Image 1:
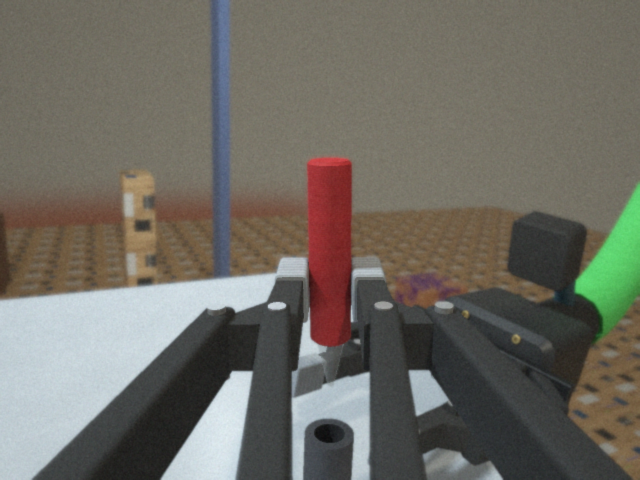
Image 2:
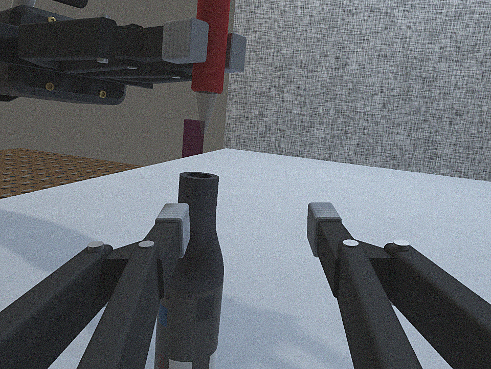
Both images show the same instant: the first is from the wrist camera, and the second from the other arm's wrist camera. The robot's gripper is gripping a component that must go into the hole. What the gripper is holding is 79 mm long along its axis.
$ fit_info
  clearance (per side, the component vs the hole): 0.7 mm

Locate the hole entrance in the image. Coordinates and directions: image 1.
(329, 433)
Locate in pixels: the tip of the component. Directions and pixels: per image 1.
(330, 385)
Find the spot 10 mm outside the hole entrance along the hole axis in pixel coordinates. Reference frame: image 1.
(330, 408)
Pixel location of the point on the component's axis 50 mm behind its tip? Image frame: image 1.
(330, 248)
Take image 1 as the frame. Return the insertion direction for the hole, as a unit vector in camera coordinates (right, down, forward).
[-0.04, 0.97, 0.22]
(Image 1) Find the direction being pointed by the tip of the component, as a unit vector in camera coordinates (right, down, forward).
[0.00, 0.96, 0.26]
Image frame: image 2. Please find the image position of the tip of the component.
(203, 133)
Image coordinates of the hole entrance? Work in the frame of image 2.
(199, 175)
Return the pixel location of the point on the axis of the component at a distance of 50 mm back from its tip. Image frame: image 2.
(212, 17)
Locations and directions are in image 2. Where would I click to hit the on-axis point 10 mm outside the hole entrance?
(201, 153)
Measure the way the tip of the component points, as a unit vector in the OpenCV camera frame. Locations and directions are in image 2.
[-0.09, 0.99, 0.12]
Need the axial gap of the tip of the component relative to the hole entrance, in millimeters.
19 mm
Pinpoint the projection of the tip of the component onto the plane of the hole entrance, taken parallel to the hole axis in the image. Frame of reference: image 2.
(200, 175)
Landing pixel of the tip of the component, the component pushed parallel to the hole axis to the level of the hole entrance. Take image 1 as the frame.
(328, 432)
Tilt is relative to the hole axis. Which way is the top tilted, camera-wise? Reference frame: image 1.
Toward the camera.
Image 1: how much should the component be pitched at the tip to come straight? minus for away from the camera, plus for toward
+3°
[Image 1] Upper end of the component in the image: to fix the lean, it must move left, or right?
right
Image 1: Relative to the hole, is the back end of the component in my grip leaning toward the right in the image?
No
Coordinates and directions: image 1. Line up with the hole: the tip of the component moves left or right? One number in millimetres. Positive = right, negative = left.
0
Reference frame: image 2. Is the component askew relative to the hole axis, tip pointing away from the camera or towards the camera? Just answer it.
towards
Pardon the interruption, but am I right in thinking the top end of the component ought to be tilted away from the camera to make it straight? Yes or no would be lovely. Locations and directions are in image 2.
No
